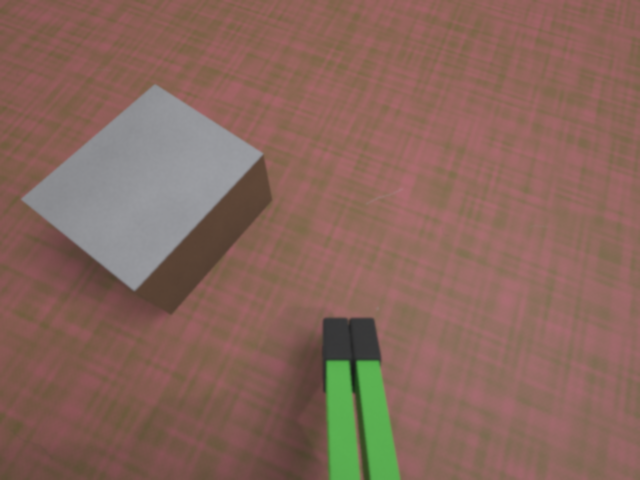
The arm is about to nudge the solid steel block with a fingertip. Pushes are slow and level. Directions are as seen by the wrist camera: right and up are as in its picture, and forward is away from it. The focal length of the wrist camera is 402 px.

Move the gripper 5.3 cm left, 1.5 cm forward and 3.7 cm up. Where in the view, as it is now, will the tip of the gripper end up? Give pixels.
(181, 211)

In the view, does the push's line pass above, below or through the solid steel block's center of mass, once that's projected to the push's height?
Through it

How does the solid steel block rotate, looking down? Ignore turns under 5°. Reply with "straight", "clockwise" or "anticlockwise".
straight
